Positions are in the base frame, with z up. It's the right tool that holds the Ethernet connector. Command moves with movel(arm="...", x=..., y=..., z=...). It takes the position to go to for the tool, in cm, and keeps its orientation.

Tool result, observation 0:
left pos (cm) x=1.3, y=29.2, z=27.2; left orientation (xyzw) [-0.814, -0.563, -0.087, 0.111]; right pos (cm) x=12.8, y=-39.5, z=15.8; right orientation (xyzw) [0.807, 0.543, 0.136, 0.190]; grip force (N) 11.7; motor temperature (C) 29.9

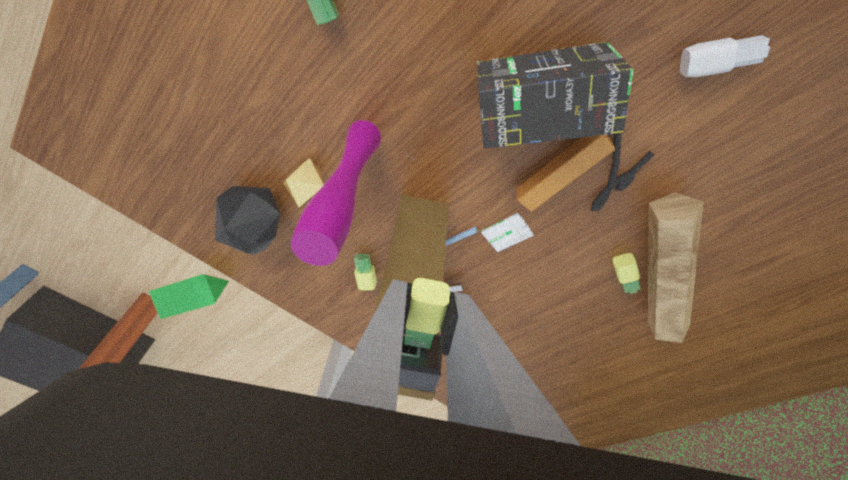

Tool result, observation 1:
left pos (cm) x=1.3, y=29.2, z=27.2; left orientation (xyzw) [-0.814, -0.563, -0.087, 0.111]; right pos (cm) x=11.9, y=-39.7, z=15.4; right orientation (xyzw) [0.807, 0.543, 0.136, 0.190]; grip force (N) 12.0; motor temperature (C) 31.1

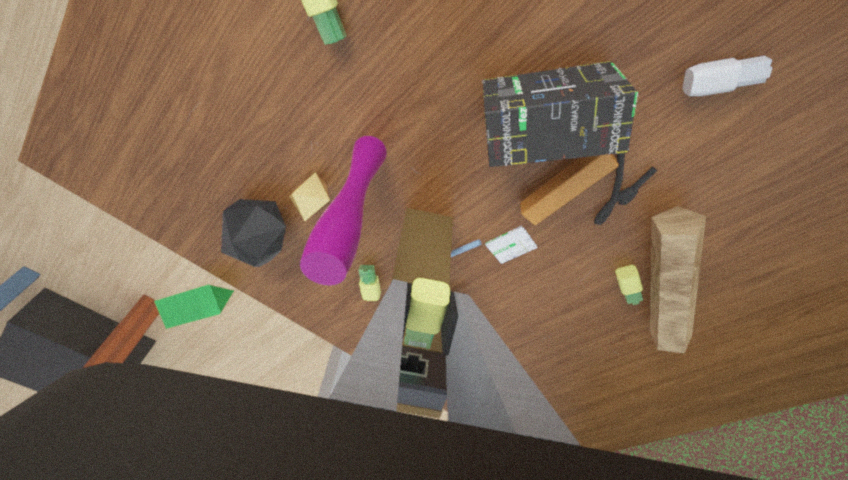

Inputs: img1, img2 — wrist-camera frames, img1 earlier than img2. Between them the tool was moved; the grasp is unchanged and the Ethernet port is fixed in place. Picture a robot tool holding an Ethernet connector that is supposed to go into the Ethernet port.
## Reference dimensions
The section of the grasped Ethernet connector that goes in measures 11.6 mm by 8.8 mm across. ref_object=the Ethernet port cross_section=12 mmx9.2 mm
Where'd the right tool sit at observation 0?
x=12.8, y=-39.5, z=15.8
